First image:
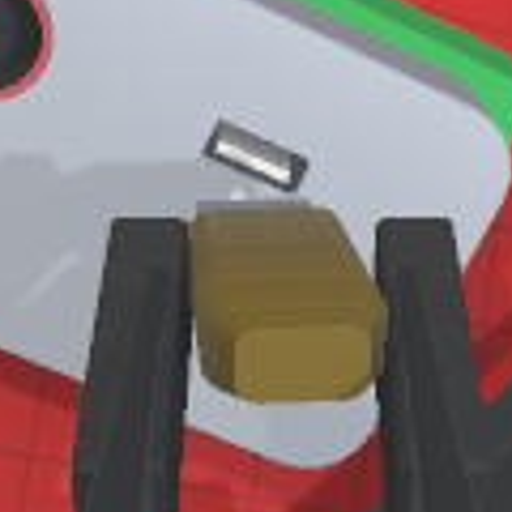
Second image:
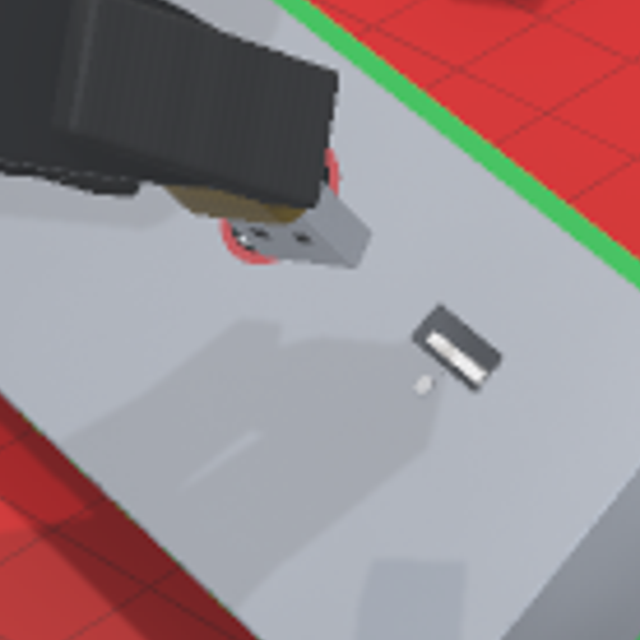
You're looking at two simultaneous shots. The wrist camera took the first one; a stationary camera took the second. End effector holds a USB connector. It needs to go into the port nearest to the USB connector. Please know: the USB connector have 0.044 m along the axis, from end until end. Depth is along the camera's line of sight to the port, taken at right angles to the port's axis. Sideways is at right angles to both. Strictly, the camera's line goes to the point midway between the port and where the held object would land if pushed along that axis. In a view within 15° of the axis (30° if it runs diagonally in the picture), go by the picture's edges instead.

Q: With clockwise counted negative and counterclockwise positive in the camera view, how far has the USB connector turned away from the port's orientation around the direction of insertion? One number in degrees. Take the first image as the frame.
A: +26.0°
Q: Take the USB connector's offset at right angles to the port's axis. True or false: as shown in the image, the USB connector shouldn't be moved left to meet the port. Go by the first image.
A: True
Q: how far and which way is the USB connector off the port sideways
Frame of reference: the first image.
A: 0.8 mm left
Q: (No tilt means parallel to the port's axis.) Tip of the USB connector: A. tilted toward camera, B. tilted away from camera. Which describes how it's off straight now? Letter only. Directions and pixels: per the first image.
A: B
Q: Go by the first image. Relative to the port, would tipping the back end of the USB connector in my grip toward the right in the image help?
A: No
